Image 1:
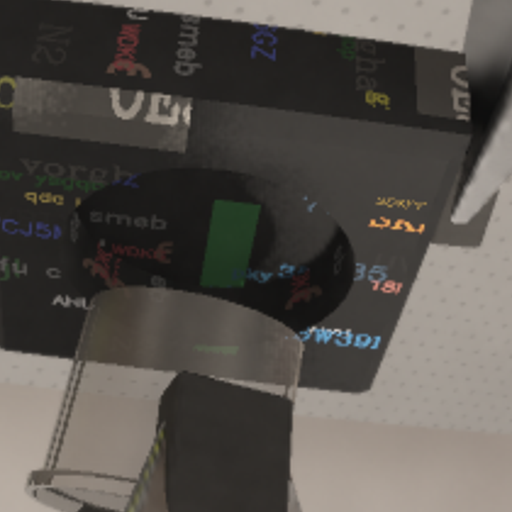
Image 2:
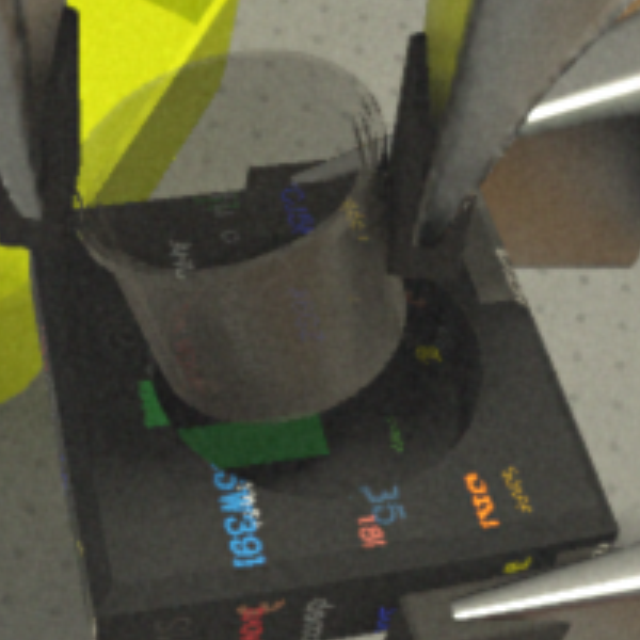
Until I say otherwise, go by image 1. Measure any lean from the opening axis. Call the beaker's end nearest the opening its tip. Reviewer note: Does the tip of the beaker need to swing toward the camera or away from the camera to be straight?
The tip needs to swing 16° away from the camera.
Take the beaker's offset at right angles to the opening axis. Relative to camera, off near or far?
Far
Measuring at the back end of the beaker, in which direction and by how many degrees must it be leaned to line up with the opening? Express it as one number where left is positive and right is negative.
-6°
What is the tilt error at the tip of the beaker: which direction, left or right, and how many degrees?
Right, 6°
